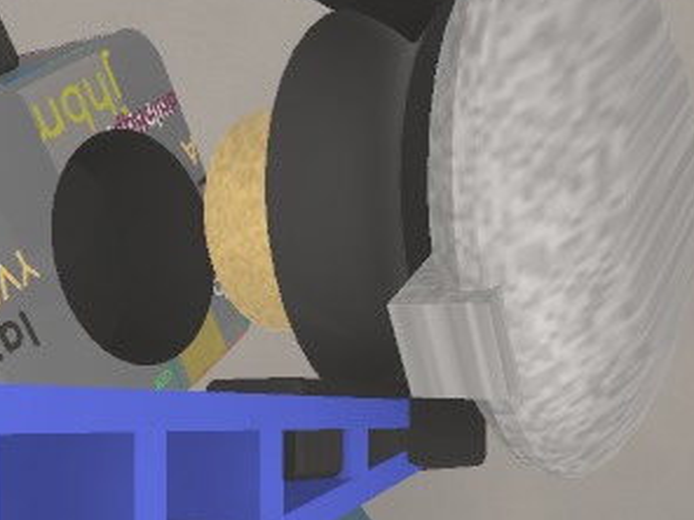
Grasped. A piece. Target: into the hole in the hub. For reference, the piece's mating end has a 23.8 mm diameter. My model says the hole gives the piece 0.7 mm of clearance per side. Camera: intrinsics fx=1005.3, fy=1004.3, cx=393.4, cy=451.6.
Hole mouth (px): (141, 249)
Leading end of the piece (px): (269, 223)
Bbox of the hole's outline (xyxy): [51, 128, 215, 365]
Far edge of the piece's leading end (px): (324, 218)
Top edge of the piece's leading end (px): (258, 116)
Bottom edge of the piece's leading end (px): (280, 326)
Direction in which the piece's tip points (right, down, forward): [-0.88, -0.05, 0.47]
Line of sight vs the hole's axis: 48°
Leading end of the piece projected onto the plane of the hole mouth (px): (189, 233)
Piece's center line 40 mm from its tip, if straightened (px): (631, 181)

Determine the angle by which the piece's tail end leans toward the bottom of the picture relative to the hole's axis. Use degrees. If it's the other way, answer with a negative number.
+2

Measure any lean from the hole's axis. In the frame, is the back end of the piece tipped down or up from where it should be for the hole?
down

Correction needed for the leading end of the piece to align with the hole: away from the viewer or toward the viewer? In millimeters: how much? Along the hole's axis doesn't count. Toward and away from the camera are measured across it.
Toward, 8.3 mm

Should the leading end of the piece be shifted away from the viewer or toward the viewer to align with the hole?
Toward
